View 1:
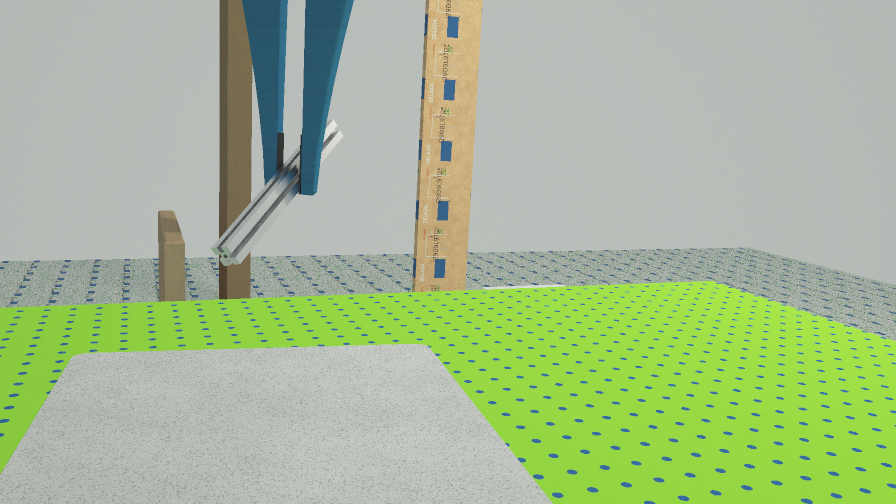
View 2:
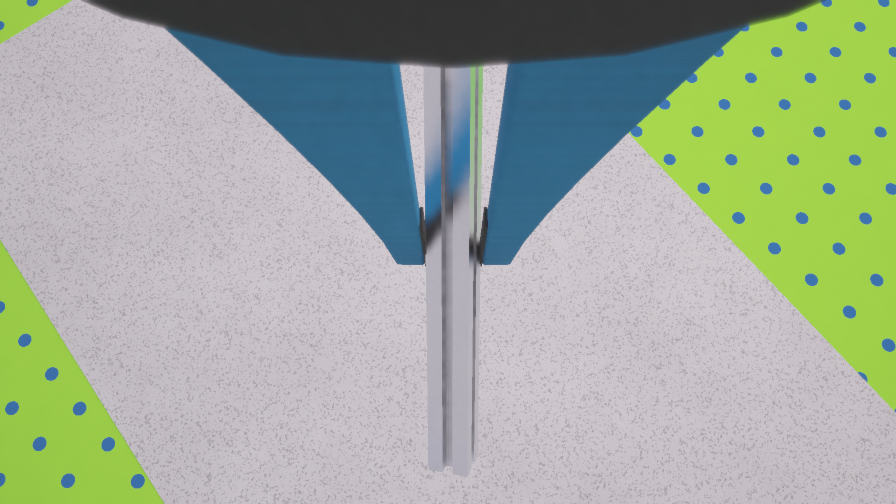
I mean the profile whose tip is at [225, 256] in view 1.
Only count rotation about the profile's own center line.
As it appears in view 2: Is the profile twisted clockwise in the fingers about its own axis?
yes
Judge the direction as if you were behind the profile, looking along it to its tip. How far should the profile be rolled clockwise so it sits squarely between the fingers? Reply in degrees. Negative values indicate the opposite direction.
-17
